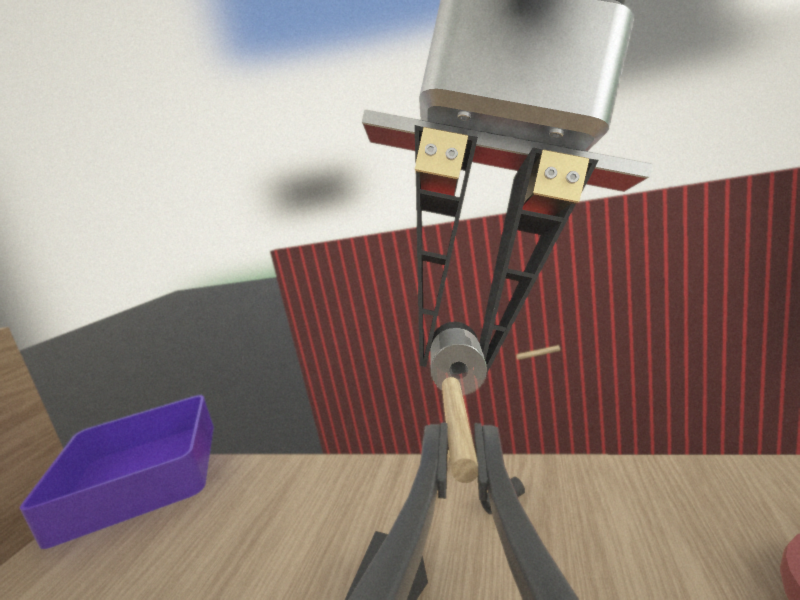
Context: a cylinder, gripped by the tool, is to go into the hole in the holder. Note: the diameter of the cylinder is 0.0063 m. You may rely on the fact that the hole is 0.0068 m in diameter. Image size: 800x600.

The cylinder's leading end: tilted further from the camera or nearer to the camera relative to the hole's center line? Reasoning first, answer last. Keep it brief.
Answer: Leading end at [450, 385]
50 mm back along its center line: [464, 468]
If it were straight, that would be at [461, 476]
The difference has a component of 7.6 px nearer to the camera
At about 3.81 px/mm, that's 7.6 / 3.81 = 2.0 mm
Its back end leans asin(2.0 / 50) = 2° that way, so its leading end points further from the camera
So: Further

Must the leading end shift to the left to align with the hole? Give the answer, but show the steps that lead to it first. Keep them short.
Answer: Leading end at [450, 385], hole at [458, 370]
Gap along the axis ≈ 10.2 mm
Pushed straight in, it lands at [449, 374]
Its miss has a component of 9.6 px to the left
Scale that way ≈ 2.72 px/mm
Offset = 9.6 / 2.72 = 3.5 mm
So: No

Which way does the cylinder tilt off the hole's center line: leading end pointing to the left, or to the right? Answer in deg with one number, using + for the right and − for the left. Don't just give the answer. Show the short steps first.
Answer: Leading end at [450, 385]
50 mm back along its center line: [464, 468]
If it were straight, that would be at [461, 476]
The difference has a component of 4.5 px to the right
At about 4.31 px/mm, that's 4.5 / 4.31 = 1.0 mm
Its back end leans asin(1.0 / 50) = 1° that way, so its leading end points to the left
So: -1

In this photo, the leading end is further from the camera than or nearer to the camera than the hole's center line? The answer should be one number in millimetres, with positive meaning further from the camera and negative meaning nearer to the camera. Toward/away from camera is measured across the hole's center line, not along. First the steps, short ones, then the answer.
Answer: Leading end at [450, 385], hole at [458, 370]
Gap along the axis ≈ 10.2 mm
Pushed straight in, it lands at [449, 374]
Its miss has a component of 2.7 px further from the camera
Scale that way ≈ 2.54 px/mm
Offset = 2.7 / 2.54 = 1.1 mm
So: 1.1
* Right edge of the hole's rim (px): [467, 369]
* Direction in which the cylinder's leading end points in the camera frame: [0.05, -0.19, 0.98]
